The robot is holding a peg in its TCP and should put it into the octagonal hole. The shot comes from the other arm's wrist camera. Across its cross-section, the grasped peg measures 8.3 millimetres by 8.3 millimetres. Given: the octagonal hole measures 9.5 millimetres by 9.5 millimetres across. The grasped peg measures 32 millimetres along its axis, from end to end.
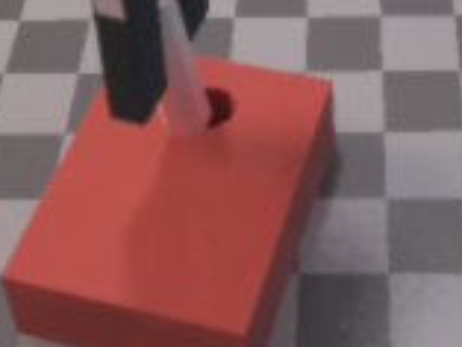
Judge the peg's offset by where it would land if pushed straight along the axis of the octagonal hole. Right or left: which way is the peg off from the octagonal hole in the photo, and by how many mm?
Left, 5 mm

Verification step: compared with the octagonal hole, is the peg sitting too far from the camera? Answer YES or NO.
NO

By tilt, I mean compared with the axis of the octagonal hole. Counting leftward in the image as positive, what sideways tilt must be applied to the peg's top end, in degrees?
-6.4°

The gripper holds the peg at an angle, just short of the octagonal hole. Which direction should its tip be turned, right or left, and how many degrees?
Left, 6.4 degrees

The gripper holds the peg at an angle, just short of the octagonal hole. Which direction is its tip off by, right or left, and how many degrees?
Right, 6.4 degrees
